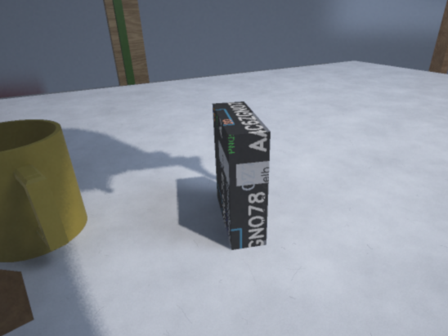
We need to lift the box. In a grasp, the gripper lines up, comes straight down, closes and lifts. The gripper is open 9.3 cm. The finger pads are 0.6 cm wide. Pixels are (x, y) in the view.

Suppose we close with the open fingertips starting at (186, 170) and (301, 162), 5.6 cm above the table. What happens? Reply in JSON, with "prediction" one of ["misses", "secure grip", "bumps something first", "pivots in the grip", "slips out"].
{"prediction": "secure grip"}
